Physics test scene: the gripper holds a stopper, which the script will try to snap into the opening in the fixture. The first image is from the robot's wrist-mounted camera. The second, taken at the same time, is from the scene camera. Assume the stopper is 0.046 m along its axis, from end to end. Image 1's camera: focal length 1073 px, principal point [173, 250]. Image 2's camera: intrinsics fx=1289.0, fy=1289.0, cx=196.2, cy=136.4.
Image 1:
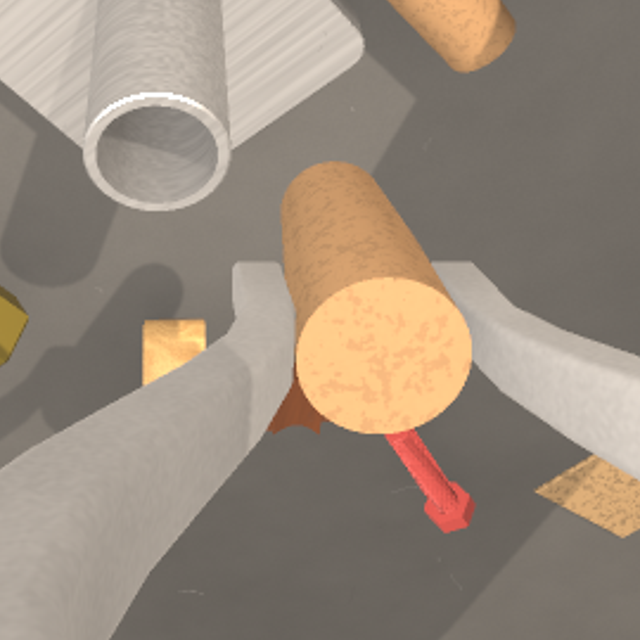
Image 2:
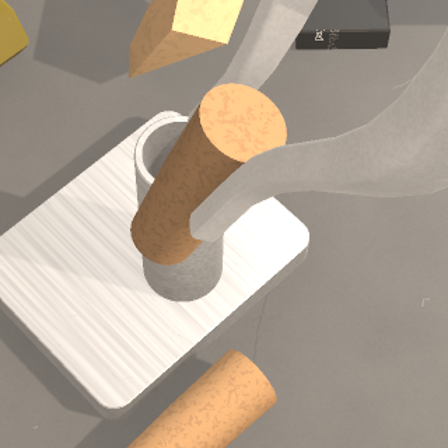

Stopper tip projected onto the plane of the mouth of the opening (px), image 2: [163, 250]
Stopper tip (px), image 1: [332, 210]
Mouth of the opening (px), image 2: [180, 153]
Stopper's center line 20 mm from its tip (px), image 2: [195, 189]
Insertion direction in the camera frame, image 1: [0.00, -0.68, 0.74]
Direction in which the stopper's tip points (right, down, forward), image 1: [0.02, -0.36, 0.93]
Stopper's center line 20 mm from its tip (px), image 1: [350, 263]
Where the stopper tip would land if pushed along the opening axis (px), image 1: [327, 179]
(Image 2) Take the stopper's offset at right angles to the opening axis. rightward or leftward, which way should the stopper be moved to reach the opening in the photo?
rightward
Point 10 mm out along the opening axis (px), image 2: [179, 130]
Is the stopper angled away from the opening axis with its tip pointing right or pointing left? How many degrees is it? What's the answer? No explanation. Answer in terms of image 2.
21.1 degrees left
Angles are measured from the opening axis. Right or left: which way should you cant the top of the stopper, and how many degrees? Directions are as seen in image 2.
Left, 21.1 degrees
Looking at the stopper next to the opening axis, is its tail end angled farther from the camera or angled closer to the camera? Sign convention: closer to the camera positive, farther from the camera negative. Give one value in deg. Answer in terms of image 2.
-1.0
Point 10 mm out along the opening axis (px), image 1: [156, 200]
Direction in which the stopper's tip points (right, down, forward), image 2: [-0.36, 0.52, 0.77]
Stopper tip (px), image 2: [162, 234]
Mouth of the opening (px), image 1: [156, 156]
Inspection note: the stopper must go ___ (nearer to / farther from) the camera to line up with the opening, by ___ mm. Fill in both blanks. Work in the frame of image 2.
Farther from, 25 mm
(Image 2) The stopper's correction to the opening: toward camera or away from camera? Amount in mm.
Away from camera, 25 mm.
